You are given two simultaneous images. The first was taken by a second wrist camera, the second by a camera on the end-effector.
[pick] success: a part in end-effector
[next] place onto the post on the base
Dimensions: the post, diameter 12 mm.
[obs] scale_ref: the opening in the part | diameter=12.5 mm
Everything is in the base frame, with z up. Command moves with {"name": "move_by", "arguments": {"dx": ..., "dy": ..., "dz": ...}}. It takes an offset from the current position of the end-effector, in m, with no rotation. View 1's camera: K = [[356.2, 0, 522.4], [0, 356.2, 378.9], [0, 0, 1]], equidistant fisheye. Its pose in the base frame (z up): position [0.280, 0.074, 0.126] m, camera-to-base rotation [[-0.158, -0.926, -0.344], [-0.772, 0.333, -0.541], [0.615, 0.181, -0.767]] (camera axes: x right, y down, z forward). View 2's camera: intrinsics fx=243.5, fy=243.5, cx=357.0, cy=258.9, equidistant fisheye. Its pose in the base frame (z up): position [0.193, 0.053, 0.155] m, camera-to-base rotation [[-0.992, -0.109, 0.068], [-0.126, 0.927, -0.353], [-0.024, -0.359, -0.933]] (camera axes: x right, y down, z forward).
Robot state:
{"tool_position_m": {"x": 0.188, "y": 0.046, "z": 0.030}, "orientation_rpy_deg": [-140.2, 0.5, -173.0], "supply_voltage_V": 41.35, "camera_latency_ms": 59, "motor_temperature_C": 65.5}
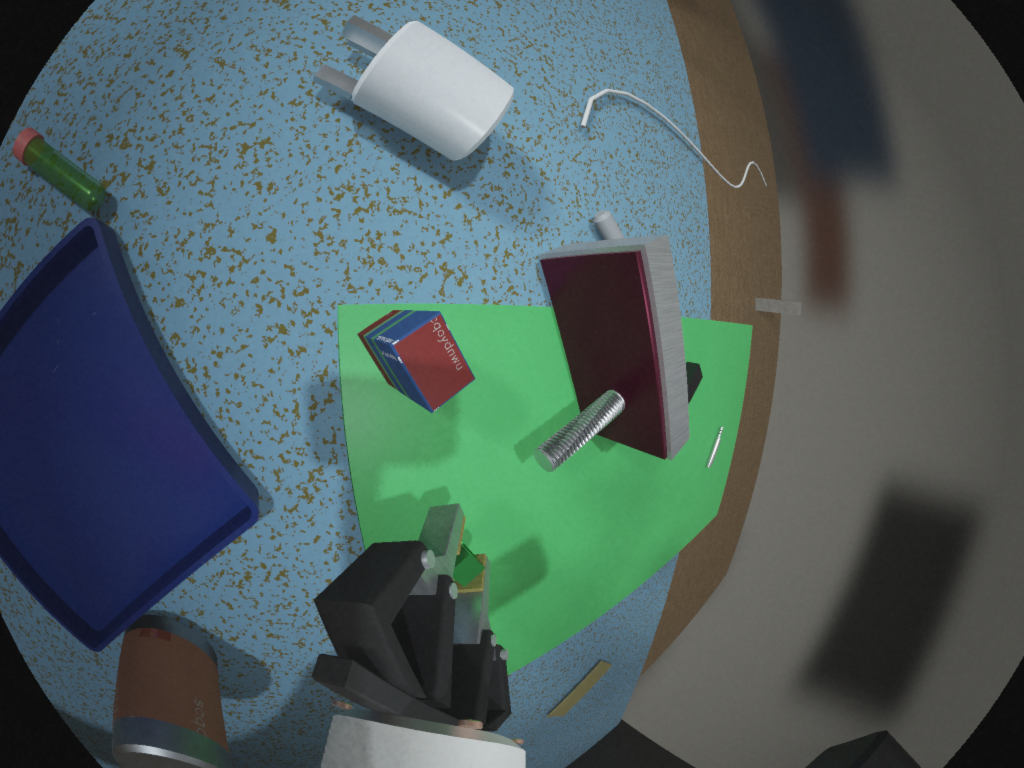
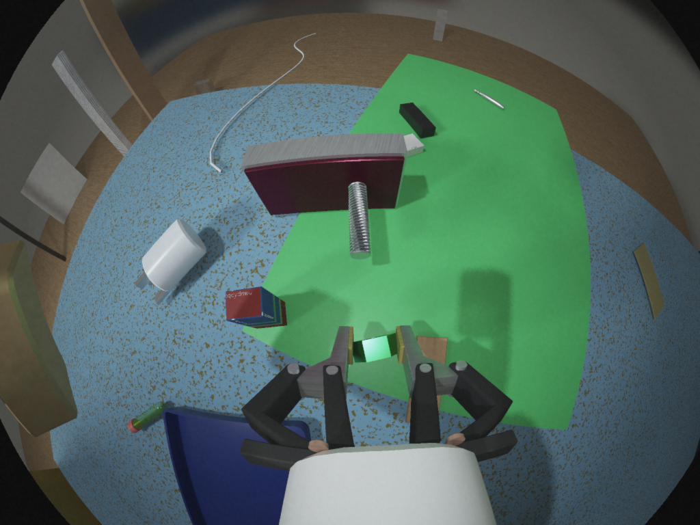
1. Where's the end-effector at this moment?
{"x": 0.188, "y": 0.046, "z": 0.030}
